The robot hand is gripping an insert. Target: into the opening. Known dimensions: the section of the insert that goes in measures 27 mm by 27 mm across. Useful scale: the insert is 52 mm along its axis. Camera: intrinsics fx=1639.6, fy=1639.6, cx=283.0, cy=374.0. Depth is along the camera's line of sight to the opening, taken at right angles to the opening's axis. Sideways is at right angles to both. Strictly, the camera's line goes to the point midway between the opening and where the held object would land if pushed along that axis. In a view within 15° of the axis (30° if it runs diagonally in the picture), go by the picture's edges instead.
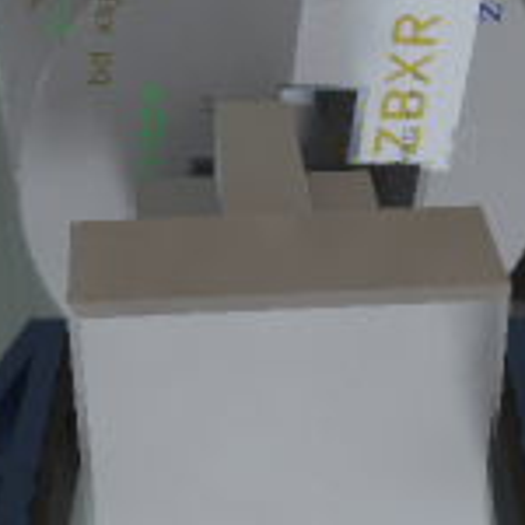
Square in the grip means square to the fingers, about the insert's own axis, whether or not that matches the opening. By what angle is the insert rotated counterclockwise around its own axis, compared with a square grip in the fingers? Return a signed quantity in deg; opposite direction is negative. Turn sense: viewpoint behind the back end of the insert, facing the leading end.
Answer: 0.0

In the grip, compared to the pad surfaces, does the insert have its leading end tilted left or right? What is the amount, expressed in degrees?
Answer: Left, 4.8 degrees

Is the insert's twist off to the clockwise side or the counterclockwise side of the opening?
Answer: counterclockwise

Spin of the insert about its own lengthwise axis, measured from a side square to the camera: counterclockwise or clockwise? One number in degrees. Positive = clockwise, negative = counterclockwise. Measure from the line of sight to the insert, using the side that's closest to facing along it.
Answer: 6.5

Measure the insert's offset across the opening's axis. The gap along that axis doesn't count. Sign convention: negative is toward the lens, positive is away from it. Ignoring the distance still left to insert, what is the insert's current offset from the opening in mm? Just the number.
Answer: -3.4

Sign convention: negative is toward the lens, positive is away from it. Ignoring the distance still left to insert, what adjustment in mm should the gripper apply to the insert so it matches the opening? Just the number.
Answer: 3.4

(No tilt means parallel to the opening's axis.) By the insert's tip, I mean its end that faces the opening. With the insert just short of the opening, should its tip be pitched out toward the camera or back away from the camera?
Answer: Out toward the camera

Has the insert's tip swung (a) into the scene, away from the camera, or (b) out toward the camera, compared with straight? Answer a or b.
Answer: a

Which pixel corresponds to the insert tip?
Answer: (253, 207)

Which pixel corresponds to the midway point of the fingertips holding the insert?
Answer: (283, 359)

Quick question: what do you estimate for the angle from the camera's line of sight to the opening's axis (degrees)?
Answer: 31.2 degrees

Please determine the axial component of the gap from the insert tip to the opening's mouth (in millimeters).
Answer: 2.0 mm

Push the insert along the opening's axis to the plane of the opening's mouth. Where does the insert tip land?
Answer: (249, 199)

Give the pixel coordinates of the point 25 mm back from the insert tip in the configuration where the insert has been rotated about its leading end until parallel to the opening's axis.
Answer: (301, 320)

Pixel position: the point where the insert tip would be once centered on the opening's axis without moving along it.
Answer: (311, 207)

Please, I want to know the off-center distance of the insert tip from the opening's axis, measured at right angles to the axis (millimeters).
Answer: 7.1 mm
